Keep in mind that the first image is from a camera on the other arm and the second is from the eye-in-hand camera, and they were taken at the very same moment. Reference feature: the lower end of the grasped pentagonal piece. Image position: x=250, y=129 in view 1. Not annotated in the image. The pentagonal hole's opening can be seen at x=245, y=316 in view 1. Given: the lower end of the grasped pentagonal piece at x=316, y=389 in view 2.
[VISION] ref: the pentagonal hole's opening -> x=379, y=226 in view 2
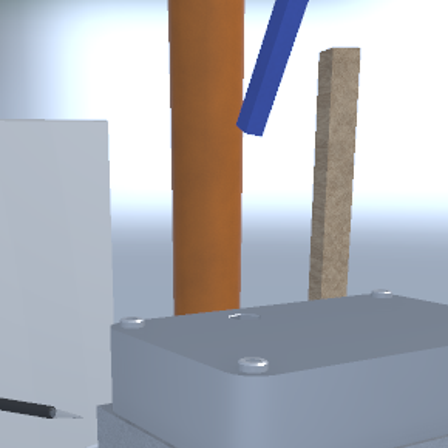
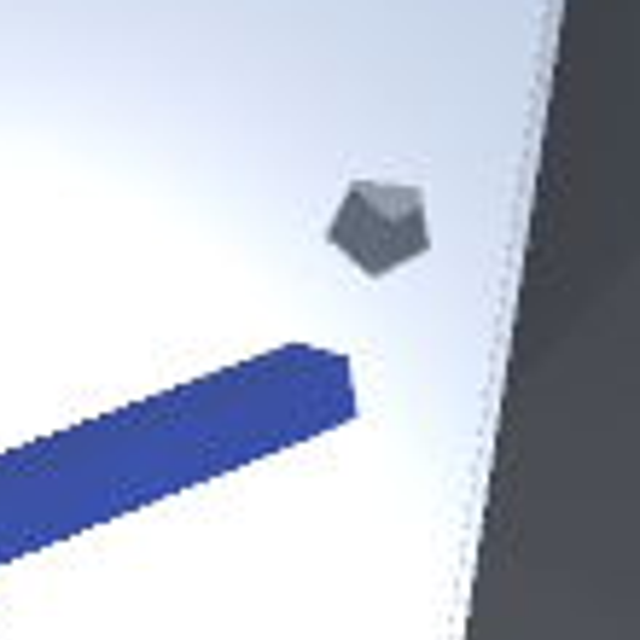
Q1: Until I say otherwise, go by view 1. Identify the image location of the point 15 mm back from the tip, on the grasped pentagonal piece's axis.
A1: x=272, y=64

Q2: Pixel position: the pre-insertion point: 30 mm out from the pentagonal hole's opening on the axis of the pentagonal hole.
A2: x=248, y=189

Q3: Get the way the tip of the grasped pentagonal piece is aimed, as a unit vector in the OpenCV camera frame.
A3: [-0.27, 0.72, 0.63]

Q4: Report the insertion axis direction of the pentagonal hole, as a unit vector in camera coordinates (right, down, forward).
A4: [0.00, 0.95, 0.31]

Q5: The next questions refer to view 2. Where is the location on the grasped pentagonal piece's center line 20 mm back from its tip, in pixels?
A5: x=131, y=462

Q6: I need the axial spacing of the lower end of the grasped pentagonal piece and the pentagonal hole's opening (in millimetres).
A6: 43

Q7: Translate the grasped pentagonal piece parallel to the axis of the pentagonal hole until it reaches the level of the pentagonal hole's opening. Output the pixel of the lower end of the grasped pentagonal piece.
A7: x=374, y=226

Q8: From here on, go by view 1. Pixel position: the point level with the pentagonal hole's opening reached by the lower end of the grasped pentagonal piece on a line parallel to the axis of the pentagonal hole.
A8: x=246, y=317

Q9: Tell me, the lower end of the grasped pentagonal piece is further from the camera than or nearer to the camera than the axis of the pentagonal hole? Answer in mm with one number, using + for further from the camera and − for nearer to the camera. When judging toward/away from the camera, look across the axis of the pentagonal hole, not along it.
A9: 0

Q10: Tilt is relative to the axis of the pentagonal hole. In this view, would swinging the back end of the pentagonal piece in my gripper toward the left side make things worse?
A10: No

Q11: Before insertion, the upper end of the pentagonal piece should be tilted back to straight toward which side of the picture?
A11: Left

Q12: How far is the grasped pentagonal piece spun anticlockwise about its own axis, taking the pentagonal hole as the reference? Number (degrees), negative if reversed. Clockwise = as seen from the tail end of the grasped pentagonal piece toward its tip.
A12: 0.8

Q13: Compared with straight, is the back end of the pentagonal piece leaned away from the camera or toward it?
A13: Toward the camera

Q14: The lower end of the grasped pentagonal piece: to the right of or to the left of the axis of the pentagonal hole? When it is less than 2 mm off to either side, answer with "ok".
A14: ok
